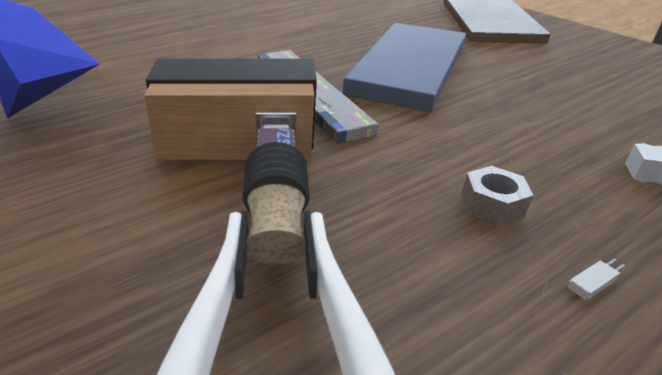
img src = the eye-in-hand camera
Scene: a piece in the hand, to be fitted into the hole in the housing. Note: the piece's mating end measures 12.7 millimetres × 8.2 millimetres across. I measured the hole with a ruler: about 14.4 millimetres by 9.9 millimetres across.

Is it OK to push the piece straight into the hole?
Yes. It's lined up and straight, so guide it straight in.
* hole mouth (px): (276, 127)
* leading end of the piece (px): (276, 131)
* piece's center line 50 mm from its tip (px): (276, 192)
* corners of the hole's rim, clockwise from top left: (261, 118), (290, 118), (290, 135), (261, 135)
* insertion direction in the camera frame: [0.00, -0.59, 0.81]
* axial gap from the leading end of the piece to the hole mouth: 4.4 mm
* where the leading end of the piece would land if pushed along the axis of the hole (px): (276, 127)
